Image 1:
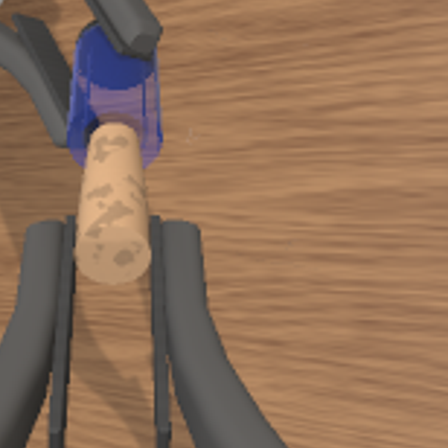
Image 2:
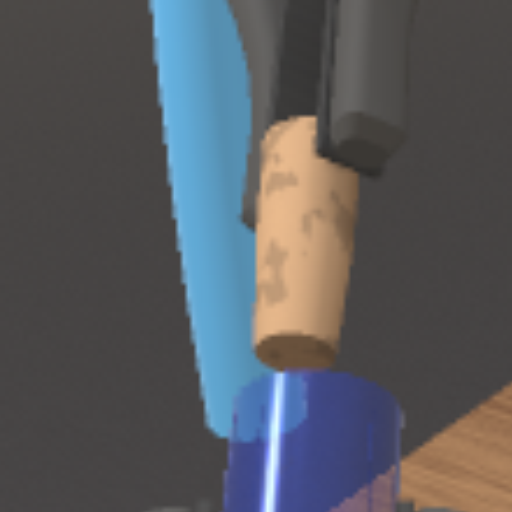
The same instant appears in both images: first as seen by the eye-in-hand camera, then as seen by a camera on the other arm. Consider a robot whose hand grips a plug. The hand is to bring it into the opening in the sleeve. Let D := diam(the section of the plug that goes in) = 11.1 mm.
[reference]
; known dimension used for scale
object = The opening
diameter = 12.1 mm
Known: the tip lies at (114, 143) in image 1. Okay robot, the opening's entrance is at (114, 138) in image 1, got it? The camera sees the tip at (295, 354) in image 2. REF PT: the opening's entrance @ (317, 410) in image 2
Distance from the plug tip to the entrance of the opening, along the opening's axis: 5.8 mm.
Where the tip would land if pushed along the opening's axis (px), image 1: (114, 124)
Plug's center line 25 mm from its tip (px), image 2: (310, 169)

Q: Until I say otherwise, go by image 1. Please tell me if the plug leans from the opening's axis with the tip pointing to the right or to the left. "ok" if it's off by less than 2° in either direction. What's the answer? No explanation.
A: ok
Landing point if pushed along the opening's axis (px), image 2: (290, 402)

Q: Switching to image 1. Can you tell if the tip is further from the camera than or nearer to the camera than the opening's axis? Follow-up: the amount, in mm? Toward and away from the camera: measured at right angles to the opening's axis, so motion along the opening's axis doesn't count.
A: Nearer, 3.3 mm

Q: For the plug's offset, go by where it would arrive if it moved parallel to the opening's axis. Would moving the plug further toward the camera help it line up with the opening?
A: No

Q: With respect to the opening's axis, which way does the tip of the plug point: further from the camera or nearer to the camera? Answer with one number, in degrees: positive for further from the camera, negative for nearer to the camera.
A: 0
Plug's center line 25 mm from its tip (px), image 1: (112, 240)
